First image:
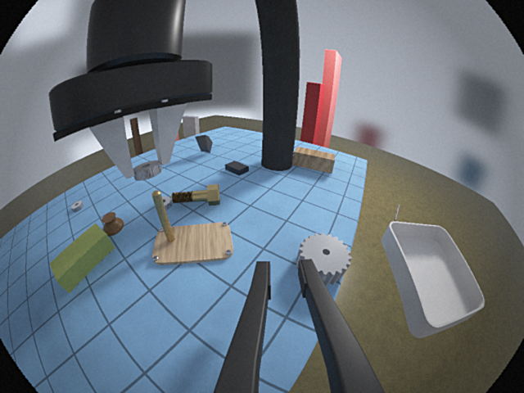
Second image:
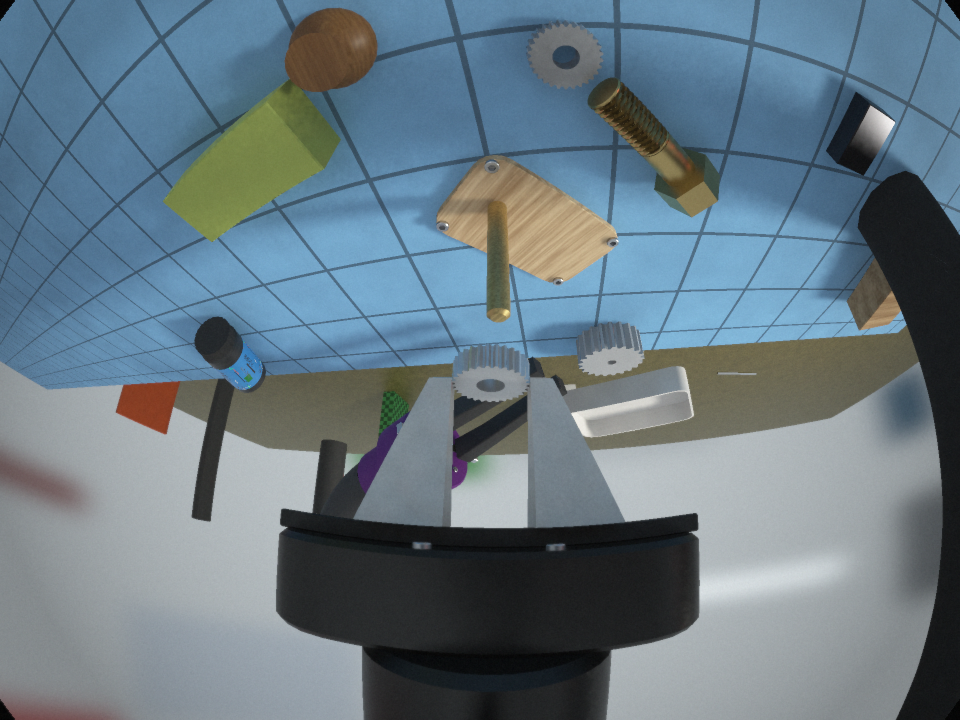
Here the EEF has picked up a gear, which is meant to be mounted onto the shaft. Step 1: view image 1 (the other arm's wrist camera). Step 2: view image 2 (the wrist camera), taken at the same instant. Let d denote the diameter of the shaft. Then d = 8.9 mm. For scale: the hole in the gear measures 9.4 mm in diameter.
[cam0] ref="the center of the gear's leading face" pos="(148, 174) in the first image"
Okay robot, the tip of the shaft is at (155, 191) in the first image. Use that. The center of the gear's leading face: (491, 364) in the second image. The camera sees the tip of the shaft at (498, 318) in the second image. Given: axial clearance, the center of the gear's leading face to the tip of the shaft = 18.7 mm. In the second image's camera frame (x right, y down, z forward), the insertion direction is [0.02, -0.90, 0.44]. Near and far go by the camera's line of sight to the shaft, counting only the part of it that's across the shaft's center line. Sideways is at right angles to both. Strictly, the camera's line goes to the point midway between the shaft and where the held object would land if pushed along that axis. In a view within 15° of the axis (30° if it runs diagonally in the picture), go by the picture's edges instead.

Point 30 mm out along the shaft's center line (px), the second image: (498, 396)
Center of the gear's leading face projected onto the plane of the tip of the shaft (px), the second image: (491, 318)
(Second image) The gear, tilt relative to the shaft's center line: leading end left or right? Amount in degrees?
Right, 1°
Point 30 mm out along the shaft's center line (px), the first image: (148, 161)
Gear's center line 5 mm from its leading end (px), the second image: (490, 377)
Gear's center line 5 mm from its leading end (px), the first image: (146, 169)
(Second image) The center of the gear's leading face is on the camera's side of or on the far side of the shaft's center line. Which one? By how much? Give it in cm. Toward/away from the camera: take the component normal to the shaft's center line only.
0.0 cm
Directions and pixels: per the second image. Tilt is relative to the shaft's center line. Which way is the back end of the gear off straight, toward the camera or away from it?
Toward the camera, by 5°.
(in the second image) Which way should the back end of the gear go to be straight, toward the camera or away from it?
Away from the camera, by 5°.
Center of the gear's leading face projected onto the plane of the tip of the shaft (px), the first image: (153, 192)
